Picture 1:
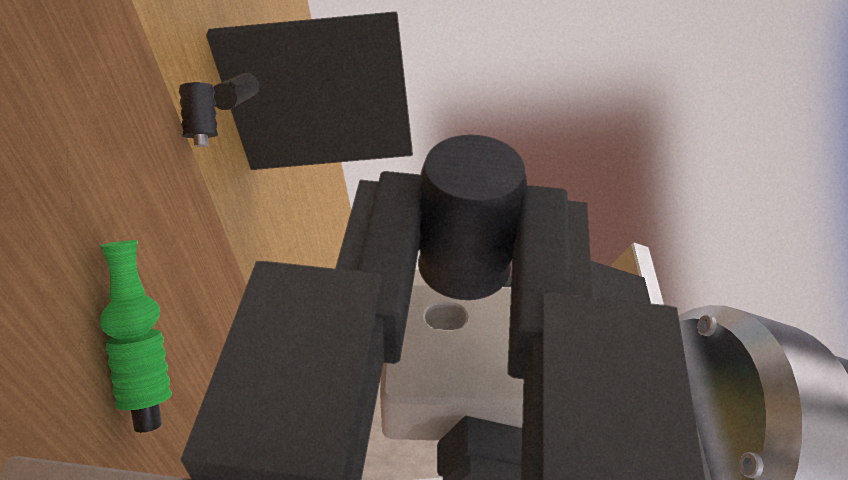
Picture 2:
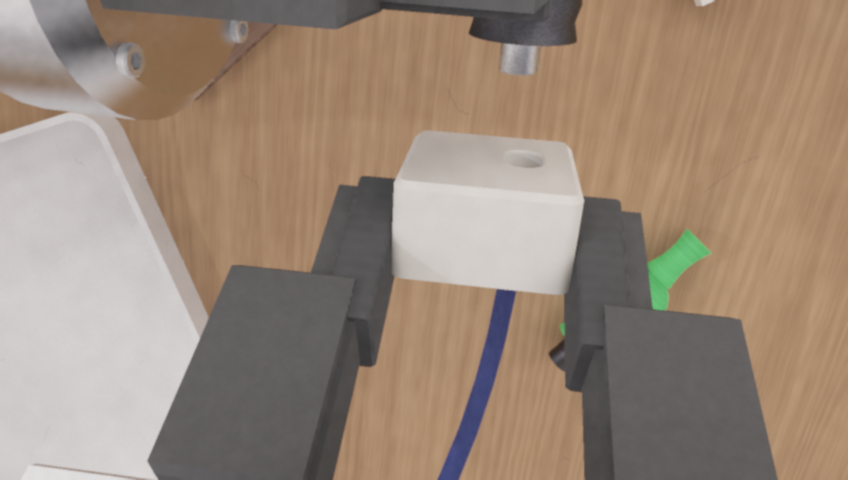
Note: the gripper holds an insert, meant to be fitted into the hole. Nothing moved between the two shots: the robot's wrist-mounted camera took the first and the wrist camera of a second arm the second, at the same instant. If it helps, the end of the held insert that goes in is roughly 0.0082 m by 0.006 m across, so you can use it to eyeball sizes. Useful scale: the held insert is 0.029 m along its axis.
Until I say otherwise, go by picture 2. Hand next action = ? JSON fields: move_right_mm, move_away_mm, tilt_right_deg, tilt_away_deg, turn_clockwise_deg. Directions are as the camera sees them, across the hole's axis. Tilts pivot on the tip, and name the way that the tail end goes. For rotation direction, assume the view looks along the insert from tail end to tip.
{"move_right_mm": 2.5, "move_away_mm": 2.5, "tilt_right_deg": 0, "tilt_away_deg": 0, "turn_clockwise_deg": -6}
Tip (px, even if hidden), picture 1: (462, 281)
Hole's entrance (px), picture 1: (445, 315)
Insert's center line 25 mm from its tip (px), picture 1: (472, 183)
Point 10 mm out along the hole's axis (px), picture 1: (448, 285)
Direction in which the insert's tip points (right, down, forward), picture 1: [-0.02, 0.67, 0.74]
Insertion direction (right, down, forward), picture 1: [-0.02, 0.67, 0.74]
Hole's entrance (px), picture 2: (524, 158)
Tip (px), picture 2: (518, 70)
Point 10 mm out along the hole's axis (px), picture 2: (531, 99)
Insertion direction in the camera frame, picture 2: [-0.05, 0.90, 0.43]
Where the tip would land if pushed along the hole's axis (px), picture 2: (508, 161)
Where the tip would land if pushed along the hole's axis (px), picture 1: (457, 326)
